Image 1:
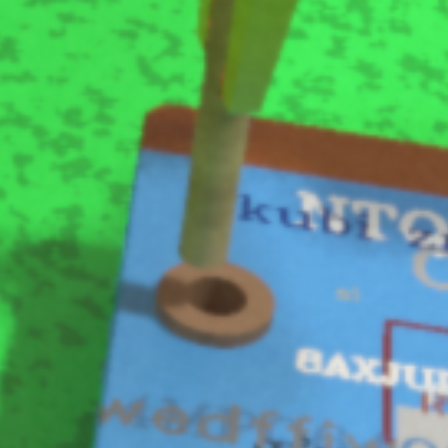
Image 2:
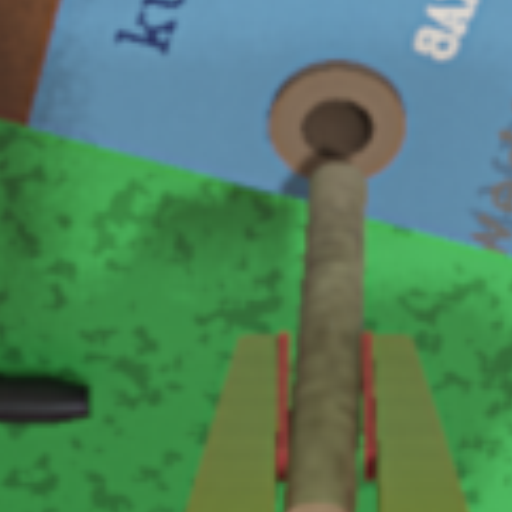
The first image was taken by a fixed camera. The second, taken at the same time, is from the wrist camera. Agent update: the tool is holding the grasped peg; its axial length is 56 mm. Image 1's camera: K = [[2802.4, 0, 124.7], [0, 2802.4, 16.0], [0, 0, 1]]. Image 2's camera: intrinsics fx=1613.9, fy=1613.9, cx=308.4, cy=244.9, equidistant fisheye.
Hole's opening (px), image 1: [216, 296]
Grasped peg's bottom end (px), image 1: [202, 254]
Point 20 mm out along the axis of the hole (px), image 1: [237, 184]
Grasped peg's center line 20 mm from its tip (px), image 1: [220, 136]
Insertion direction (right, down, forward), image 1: [-0.13, 0.84, 0.53]
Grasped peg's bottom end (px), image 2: [338, 186]
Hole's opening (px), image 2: [337, 129]
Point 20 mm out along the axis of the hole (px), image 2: [337, 224]
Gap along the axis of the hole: 7.9 mm
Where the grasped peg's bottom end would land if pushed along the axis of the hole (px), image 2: [338, 150]
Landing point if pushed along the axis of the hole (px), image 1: [194, 297]
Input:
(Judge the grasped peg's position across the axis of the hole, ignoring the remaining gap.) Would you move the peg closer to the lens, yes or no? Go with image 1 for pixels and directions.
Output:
No
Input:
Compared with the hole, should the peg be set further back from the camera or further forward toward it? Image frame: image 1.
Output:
Further back
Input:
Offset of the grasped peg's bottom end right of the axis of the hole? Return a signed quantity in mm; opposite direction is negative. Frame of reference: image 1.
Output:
-3.0
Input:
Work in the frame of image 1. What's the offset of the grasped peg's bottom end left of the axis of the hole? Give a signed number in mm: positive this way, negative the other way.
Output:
3.0
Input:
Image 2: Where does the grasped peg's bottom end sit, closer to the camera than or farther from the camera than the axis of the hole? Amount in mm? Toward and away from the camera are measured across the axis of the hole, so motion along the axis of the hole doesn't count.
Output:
Farther, 3.2 mm
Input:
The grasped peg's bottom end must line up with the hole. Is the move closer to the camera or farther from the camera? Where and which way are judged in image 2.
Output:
Closer
